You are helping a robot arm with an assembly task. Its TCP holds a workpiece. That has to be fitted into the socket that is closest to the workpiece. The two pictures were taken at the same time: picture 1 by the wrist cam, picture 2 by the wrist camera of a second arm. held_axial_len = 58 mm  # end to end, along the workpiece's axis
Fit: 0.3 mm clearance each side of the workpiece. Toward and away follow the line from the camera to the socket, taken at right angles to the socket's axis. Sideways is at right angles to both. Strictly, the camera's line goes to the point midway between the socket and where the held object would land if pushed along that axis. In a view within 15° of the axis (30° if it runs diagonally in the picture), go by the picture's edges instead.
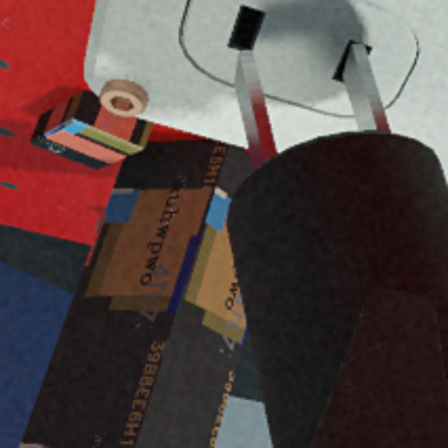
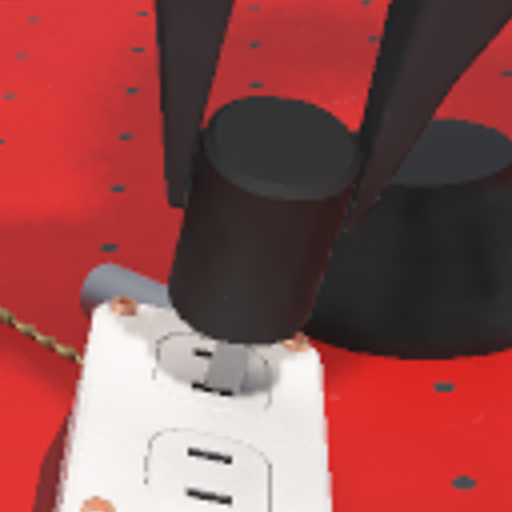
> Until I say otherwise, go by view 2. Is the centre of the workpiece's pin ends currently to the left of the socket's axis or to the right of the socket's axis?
Right
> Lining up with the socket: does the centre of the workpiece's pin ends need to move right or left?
Left
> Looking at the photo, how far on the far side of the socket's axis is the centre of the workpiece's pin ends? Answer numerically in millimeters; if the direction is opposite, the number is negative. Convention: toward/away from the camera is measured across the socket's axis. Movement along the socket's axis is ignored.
-0.1
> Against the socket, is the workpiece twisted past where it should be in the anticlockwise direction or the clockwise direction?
anticlockwise
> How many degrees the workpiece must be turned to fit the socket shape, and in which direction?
7° clockwise
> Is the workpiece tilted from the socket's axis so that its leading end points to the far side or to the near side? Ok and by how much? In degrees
23° to the far side
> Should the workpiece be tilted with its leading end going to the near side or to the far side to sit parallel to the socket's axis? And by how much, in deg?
23° to the near side
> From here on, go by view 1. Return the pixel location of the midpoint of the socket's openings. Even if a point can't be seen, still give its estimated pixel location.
(300, 46)
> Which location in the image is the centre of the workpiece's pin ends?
(298, 61)
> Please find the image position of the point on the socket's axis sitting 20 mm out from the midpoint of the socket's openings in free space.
(265, 177)
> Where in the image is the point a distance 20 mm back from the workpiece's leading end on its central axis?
(337, 206)
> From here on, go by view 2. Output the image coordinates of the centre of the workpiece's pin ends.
(220, 360)
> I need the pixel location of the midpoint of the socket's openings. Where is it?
(212, 372)
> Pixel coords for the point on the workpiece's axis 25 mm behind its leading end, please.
(245, 272)
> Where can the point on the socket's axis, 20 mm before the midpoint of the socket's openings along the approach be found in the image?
(237, 277)
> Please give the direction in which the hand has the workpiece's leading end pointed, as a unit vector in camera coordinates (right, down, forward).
[-0.12, 0.64, 0.76]
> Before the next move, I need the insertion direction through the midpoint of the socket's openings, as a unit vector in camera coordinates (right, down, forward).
[-0.19, 0.88, 0.44]
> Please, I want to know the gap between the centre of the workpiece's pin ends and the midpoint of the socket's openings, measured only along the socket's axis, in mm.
2.9
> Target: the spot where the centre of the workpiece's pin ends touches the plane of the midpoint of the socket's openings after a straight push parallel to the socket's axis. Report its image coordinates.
(216, 373)
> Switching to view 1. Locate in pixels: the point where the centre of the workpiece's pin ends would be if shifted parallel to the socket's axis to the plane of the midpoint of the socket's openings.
(303, 43)
